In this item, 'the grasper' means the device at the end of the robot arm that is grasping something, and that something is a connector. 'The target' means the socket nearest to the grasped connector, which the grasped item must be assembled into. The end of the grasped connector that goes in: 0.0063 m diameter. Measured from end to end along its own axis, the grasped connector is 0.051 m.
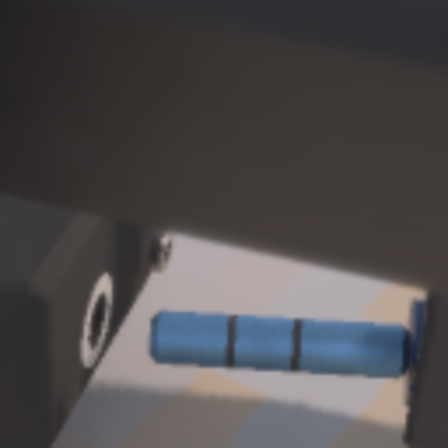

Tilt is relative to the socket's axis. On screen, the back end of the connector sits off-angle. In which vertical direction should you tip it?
Down
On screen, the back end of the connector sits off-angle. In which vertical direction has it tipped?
Up
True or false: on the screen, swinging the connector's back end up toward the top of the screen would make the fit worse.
True
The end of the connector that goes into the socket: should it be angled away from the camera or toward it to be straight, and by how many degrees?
Away from the camera, 9°
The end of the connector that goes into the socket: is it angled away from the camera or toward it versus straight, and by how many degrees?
Toward the camera, 9°
